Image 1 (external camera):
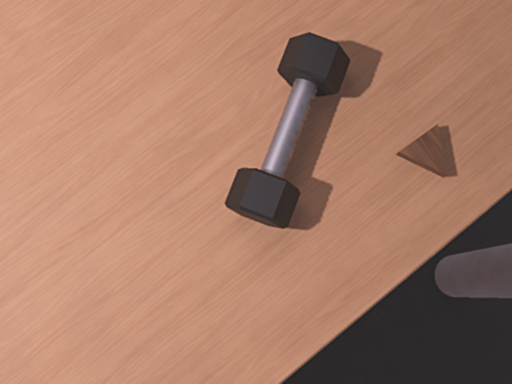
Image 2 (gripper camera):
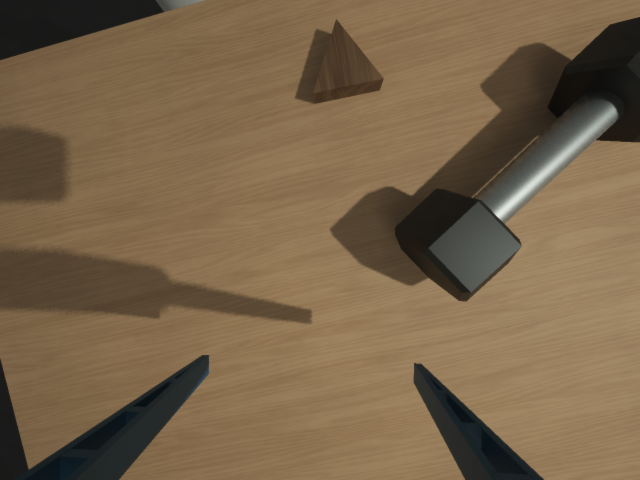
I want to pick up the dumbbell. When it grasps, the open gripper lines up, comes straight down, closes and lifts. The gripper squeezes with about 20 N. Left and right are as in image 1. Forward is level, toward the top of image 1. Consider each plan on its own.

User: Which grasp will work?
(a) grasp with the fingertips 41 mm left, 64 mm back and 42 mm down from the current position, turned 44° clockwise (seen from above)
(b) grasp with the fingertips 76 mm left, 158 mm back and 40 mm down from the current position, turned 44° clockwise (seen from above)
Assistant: (b)

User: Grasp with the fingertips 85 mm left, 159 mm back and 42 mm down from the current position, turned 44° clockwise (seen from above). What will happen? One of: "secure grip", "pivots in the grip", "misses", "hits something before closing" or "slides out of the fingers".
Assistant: secure grip

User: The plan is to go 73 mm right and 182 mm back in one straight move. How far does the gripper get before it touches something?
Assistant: All the way

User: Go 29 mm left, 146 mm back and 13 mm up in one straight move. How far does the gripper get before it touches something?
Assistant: All the way

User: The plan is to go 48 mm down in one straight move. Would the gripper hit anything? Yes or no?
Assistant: No
